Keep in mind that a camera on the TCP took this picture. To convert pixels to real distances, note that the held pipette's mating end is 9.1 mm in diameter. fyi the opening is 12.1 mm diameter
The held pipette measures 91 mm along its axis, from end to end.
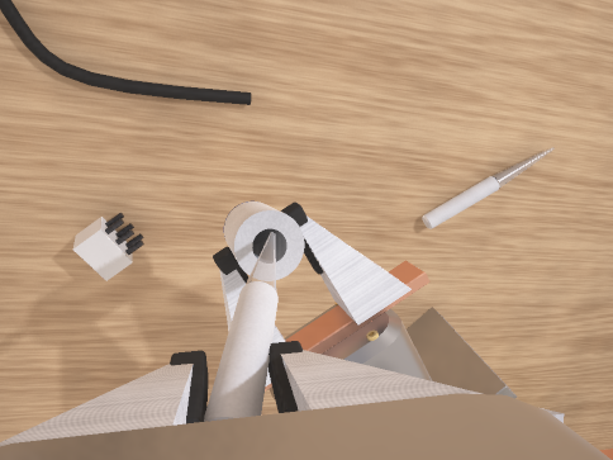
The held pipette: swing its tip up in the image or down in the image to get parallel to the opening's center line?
Down
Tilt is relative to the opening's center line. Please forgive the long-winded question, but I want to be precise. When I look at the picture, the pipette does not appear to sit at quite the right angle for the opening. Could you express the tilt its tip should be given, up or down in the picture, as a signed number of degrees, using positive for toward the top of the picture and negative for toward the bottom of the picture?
-15°
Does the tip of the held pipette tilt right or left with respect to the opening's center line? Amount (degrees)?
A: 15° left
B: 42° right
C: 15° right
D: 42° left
C
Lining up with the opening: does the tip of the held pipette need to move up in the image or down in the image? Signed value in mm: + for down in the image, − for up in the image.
4.4
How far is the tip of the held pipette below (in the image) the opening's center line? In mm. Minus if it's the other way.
-4.4
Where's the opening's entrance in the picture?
[269, 246]
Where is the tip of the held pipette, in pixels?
[272, 234]
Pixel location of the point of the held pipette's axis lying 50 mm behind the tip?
[255, 315]
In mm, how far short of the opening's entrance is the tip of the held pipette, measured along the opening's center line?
Can't tell exactly when looking along the axis: about 0 to 13 mm. A side view would settle it.
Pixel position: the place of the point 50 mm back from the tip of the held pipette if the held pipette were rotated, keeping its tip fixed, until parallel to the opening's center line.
[310, 264]
